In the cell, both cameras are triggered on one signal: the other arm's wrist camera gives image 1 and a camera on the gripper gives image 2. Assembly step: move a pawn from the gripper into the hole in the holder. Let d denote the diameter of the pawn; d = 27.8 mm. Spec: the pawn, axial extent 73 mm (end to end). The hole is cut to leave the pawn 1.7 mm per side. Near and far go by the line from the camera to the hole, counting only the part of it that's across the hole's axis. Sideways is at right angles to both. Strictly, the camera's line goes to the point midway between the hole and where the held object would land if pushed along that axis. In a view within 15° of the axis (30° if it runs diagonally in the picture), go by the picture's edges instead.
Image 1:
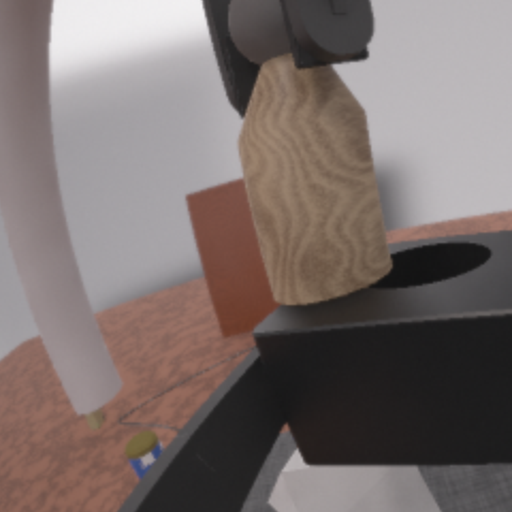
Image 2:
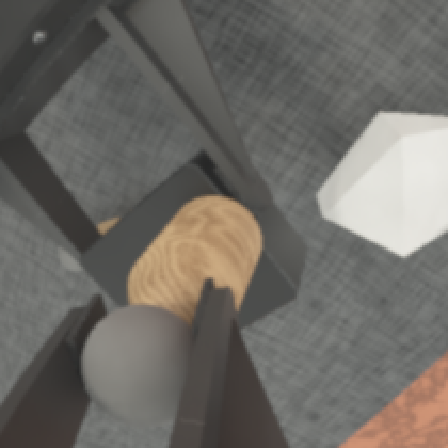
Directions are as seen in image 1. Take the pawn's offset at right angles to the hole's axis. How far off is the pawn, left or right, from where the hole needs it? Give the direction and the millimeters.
21 mm left
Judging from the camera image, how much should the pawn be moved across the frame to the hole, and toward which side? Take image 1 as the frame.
21 mm toward the right
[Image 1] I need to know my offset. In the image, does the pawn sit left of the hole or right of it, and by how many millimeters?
Left of it, 21 mm
